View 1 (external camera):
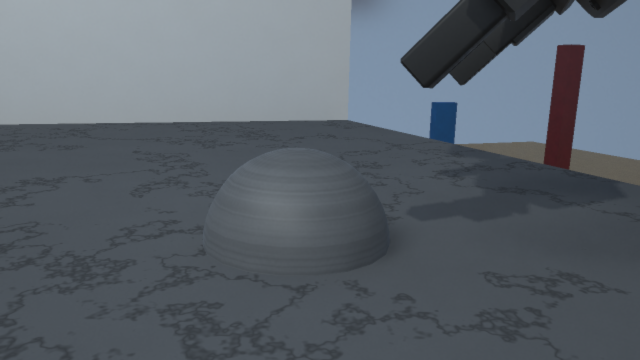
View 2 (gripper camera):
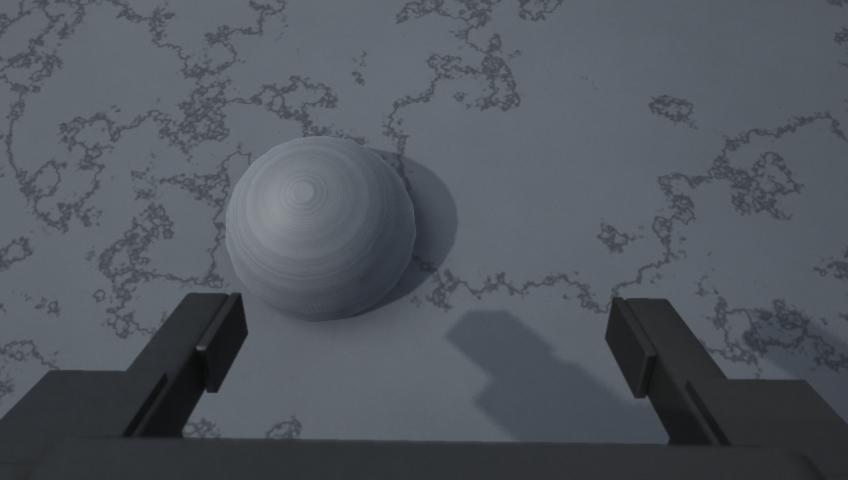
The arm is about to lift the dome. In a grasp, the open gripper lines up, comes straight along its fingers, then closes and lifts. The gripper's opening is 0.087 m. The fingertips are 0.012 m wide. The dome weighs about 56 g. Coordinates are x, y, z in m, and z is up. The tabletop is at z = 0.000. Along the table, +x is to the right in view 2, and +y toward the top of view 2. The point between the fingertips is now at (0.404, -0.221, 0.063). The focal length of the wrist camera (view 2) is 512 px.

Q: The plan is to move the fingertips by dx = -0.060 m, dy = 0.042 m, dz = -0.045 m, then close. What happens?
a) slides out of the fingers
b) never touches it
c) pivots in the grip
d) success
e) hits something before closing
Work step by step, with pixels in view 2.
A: Open fingertips: (129, 218) and (377, 221)
Their height above the table: 0.018 m
Way in: a finger hits the dome at (377, 249).
Answer: e

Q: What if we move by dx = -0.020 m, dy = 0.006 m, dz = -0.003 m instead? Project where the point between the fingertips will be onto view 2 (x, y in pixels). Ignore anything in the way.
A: (347, 294)

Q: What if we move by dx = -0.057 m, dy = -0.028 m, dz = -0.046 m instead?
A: (242, 433)

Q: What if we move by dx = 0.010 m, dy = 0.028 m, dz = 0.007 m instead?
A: (468, 196)

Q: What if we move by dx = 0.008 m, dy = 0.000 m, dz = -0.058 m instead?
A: (450, 345)

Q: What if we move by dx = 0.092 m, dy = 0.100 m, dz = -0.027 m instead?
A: (688, 45)

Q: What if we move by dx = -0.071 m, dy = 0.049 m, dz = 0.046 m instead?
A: (44, 7)

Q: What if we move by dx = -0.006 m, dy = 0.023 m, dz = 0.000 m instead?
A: (403, 224)

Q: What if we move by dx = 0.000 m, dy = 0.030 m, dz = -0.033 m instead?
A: (426, 240)
